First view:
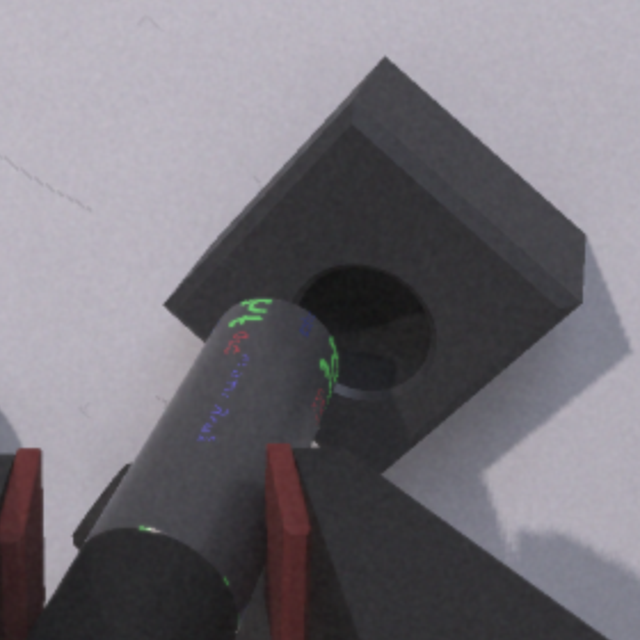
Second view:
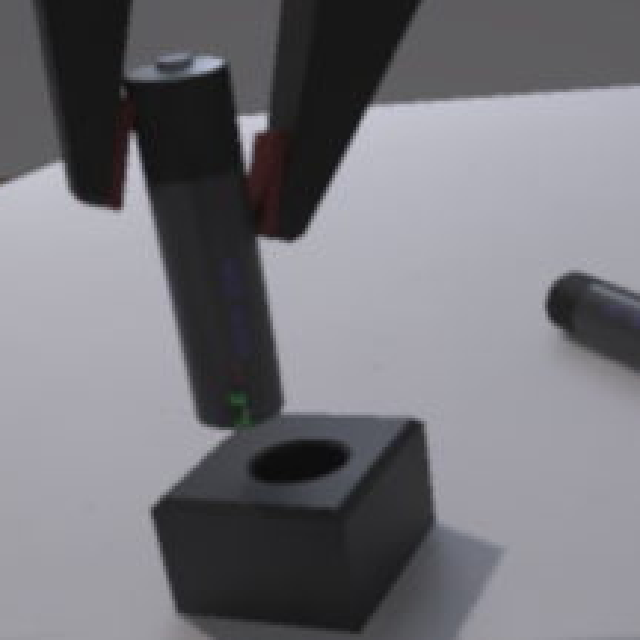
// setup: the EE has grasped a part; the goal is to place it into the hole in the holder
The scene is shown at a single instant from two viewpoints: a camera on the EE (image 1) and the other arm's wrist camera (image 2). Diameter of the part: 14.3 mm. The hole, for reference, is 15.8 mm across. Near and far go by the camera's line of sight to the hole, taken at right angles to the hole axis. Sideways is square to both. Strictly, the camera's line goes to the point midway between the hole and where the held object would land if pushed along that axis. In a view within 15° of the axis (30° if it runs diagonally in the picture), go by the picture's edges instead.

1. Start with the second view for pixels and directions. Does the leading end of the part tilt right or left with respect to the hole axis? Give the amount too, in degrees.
0°

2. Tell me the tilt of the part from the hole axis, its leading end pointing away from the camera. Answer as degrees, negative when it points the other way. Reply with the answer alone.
4

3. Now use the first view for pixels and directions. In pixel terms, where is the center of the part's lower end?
(275, 354)

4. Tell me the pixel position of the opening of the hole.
(360, 333)

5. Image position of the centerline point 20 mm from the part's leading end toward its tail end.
(219, 467)

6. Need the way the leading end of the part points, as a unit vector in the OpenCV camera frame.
[0.30, -0.37, 0.88]

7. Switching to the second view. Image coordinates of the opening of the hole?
(298, 460)

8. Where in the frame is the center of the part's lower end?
(240, 410)

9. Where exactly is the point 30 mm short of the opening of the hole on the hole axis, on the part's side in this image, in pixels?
(266, 277)

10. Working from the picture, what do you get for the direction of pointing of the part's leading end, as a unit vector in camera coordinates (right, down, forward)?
[0.11, 0.82, 0.56]

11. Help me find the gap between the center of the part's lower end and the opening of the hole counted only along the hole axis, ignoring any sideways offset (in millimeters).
10.1

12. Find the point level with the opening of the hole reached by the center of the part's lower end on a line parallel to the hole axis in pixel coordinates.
(252, 468)

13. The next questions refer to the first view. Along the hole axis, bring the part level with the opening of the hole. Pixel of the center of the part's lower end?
(298, 313)
